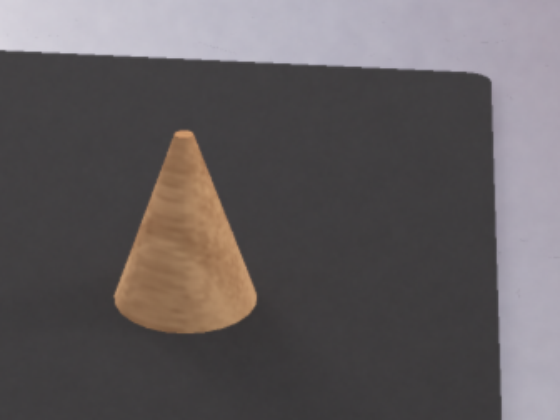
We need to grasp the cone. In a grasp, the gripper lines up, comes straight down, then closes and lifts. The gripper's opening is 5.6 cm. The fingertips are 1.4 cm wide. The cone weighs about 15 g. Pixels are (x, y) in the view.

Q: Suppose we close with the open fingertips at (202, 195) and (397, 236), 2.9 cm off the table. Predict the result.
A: A finger hits the cone on the way in.
